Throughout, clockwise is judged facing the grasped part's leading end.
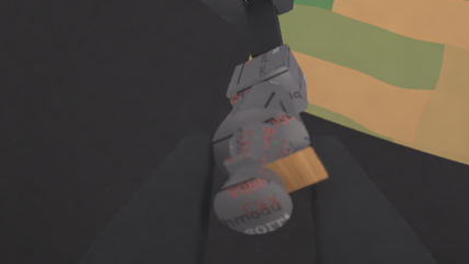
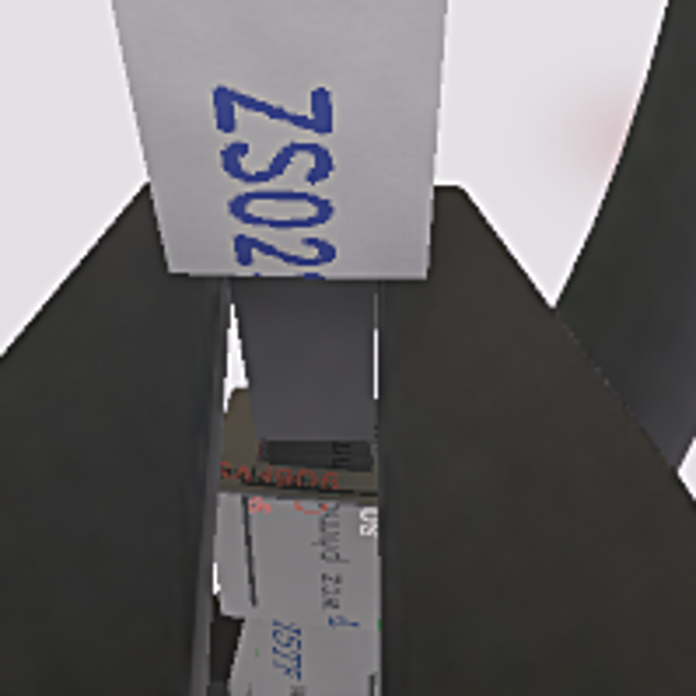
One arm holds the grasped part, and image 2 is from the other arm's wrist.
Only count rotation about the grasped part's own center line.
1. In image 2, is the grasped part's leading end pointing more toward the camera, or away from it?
toward

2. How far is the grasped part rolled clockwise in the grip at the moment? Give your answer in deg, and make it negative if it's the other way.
27

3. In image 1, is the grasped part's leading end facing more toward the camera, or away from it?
away
